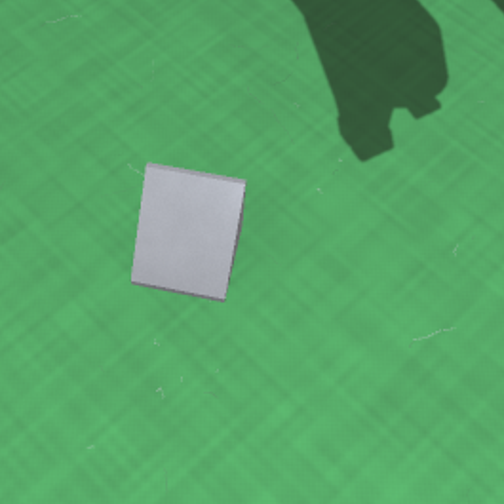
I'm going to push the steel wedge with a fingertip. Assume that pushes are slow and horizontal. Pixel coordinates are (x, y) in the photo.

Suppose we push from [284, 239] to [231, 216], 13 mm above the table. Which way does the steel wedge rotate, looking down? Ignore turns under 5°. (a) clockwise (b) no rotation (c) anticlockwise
c
